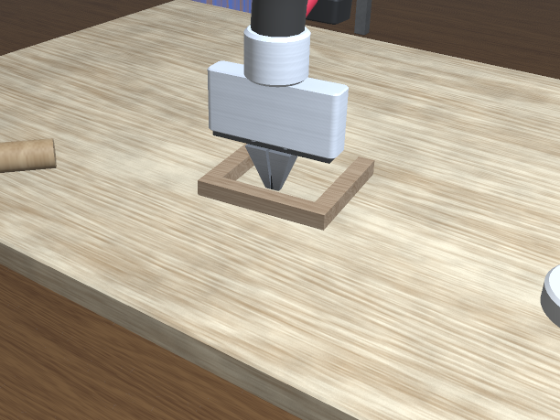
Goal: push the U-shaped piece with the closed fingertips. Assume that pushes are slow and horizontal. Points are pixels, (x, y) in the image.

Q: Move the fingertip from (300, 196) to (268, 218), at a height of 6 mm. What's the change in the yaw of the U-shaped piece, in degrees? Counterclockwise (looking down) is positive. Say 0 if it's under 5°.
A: -11
